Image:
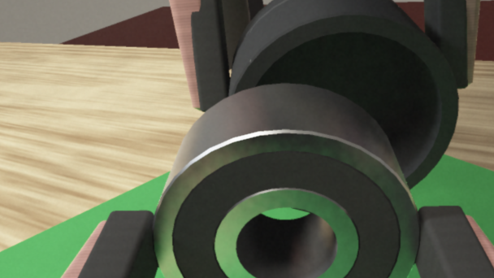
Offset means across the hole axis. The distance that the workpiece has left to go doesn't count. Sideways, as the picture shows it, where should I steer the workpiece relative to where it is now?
Further right

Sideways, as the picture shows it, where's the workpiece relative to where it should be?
Too far left

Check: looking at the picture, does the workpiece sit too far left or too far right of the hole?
Too far left

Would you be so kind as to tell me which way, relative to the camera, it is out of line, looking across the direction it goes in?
Away from the camera

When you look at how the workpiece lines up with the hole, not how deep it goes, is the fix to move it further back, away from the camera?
No

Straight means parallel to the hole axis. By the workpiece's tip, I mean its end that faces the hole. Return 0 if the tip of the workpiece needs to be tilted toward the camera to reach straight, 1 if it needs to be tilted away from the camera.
0

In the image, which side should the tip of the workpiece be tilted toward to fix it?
Left

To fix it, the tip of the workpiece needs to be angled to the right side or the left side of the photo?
It needs to be angled to the left side.

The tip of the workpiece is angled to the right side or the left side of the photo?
It is angled to the right side.
